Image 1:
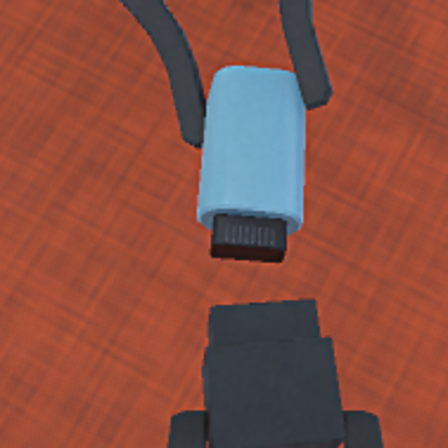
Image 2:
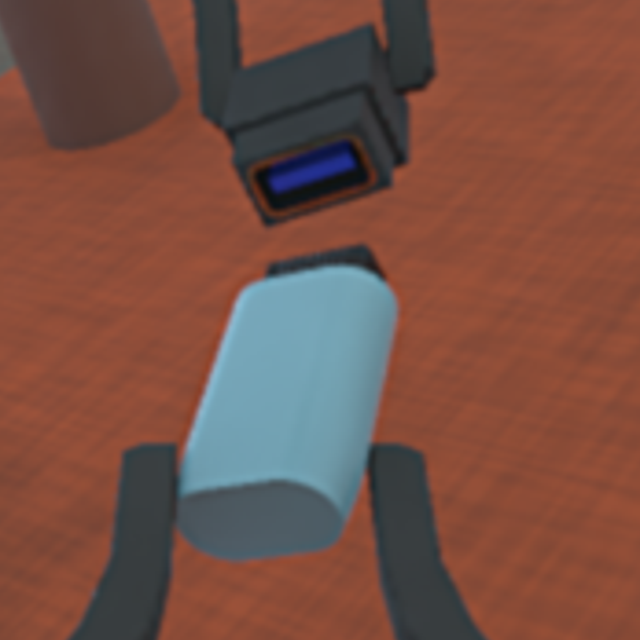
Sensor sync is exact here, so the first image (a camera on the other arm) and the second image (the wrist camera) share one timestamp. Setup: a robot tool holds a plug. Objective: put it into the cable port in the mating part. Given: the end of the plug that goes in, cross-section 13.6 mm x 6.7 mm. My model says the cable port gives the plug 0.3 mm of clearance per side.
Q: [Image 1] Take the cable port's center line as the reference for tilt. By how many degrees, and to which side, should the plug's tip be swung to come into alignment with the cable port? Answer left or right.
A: 8.9 degrees, right
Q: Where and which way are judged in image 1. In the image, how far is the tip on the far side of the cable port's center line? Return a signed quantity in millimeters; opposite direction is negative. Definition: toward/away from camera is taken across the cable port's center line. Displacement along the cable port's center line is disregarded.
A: 6
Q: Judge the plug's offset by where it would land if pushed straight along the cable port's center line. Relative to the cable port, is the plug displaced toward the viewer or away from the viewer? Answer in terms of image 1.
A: Away from the viewer
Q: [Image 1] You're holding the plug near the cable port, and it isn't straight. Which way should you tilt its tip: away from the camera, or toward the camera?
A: away
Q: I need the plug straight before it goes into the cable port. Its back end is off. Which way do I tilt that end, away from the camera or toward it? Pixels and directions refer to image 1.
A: Toward the camera.
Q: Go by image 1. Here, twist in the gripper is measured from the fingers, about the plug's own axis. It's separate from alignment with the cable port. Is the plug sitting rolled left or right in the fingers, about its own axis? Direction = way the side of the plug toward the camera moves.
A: Right
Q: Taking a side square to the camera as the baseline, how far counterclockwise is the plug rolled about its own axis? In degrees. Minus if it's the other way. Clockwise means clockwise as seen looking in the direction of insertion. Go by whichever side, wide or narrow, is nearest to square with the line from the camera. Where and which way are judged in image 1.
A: 3.3
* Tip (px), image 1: (247, 253)
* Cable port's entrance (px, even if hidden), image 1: (259, 311)
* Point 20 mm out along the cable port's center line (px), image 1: (248, 205)
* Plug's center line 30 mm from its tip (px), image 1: (256, 115)
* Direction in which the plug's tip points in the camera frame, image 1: [-0.05, 0.87, -0.50]
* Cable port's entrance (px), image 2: (311, 176)
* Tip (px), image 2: (326, 272)
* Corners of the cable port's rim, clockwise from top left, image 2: (248, 170), (352, 135), (374, 182), (271, 215)
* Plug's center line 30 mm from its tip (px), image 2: (273, 460)
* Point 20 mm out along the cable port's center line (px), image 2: (300, 267)
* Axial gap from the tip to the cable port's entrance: 13 mm
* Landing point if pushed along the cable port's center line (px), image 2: (332, 213)
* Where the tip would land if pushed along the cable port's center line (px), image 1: (255, 322)
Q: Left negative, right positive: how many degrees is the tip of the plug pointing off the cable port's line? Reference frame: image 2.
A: 6.9°
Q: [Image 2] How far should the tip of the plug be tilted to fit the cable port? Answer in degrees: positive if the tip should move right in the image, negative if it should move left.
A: -6.9°
